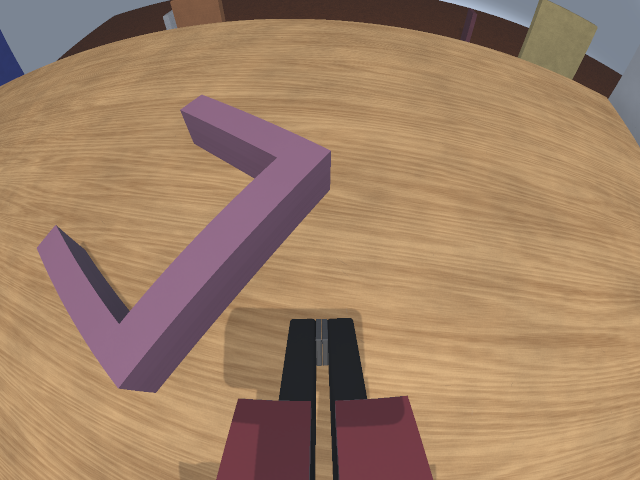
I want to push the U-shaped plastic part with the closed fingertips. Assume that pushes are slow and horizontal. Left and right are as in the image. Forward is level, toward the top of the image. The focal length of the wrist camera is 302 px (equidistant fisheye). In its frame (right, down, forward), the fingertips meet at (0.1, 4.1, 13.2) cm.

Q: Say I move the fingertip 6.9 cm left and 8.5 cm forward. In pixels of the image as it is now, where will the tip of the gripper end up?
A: (207, 186)

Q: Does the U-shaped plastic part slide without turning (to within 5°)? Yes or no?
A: No

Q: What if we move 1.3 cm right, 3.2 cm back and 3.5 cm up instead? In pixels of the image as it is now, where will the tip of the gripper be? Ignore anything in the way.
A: (362, 402)
